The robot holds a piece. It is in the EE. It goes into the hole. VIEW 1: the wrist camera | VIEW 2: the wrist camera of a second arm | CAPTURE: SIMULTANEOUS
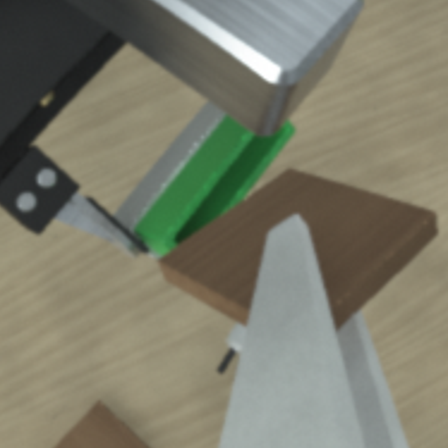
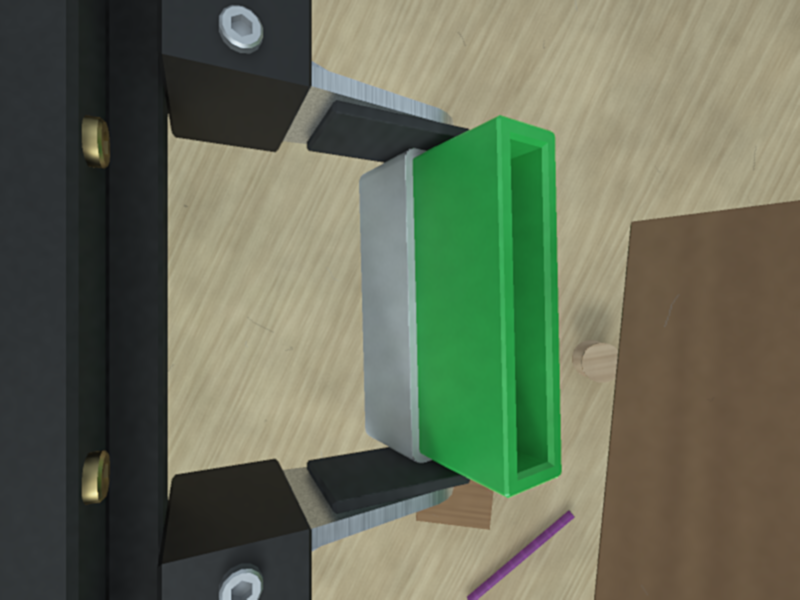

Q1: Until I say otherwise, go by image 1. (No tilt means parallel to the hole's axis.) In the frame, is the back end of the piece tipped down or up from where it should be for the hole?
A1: down

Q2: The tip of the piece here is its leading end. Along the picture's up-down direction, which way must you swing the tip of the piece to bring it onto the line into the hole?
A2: Downward

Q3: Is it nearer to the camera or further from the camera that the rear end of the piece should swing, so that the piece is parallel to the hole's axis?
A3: Nearer

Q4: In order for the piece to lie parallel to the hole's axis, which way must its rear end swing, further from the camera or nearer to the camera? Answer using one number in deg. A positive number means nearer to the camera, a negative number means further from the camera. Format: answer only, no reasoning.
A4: 11

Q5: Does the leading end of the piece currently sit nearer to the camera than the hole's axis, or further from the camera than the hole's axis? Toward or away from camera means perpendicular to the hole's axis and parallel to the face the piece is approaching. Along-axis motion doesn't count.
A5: Nearer

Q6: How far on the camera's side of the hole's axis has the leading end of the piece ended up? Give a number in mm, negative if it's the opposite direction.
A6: 6.3

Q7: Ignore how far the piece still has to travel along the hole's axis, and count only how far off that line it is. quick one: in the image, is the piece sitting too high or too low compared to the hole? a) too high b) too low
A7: b

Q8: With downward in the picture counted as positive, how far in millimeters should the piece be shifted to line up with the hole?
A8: -10.1 mm

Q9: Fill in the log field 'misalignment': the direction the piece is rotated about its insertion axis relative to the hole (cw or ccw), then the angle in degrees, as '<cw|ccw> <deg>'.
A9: cw 21

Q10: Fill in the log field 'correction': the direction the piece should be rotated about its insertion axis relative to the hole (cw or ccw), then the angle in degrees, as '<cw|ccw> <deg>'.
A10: ccw 21

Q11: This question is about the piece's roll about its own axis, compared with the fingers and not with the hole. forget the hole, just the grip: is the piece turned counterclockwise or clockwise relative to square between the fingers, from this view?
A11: clockwise

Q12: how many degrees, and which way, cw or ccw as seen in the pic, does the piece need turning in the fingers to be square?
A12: 21° ccw

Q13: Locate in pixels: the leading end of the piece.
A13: [230, 220]

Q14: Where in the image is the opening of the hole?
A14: [233, 182]

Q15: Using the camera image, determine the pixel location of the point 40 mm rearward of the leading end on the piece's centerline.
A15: [353, 270]

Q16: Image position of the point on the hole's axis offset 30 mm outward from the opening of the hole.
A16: [300, 192]

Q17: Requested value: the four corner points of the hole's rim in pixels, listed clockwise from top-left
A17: [273, 113], [287, 130], [190, 254], [174, 239]

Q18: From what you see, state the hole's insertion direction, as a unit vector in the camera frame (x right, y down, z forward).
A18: [-0.53, -0.17, 0.83]

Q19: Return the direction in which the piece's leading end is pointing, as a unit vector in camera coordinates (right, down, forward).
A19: [-0.65, -0.29, 0.70]

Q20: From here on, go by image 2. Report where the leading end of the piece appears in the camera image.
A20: [620, 410]

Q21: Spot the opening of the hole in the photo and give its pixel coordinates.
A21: [533, 306]

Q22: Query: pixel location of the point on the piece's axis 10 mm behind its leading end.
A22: [730, 428]

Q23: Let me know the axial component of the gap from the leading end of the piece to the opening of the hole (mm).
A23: 12.2 mm

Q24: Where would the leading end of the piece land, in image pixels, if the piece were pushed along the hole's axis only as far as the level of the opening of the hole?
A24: [533, 391]

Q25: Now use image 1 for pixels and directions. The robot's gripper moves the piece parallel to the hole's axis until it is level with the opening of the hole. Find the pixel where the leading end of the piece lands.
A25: [206, 214]

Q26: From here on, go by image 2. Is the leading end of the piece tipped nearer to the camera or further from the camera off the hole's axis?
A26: Nearer

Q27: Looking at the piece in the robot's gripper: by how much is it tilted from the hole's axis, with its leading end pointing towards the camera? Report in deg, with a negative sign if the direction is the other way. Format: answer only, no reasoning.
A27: 12
